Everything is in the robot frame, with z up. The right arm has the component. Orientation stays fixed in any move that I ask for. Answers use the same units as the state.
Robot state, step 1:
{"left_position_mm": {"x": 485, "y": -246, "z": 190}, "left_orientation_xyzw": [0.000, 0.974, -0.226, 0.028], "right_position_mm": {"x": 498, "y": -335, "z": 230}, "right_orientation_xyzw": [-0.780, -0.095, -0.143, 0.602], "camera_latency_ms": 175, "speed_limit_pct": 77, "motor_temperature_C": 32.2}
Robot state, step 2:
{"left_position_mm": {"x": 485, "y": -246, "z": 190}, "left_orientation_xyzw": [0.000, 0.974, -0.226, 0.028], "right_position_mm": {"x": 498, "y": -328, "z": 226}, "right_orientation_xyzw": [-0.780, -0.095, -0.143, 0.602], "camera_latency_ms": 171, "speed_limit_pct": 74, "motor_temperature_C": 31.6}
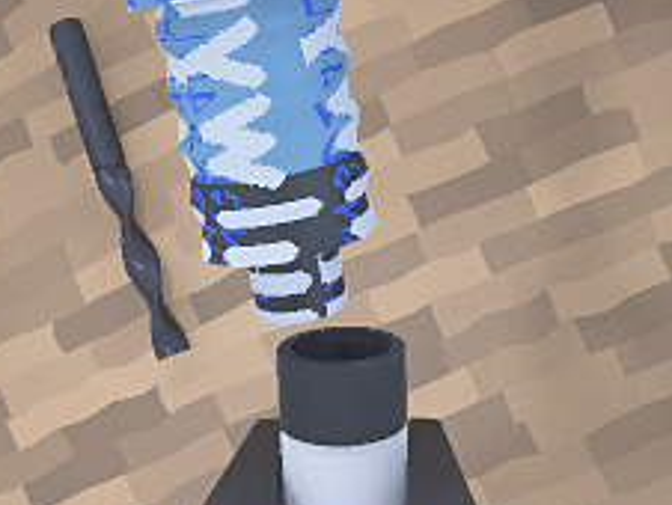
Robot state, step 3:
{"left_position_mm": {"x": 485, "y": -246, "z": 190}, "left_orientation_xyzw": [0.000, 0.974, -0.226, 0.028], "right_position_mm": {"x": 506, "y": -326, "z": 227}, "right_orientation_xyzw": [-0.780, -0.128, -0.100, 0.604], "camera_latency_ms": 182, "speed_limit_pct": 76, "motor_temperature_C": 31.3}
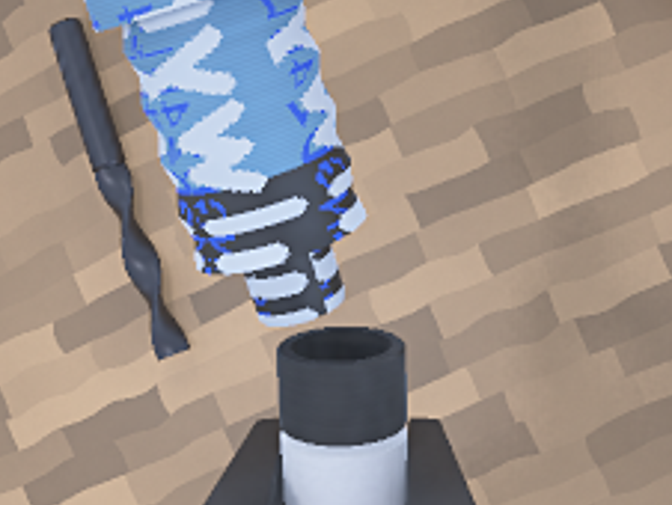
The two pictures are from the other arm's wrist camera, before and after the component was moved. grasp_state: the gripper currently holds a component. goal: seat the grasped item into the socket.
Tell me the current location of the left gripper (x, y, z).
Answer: {"x": 485, "y": -246, "z": 190}
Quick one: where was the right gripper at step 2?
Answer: {"x": 498, "y": -328, "z": 226}
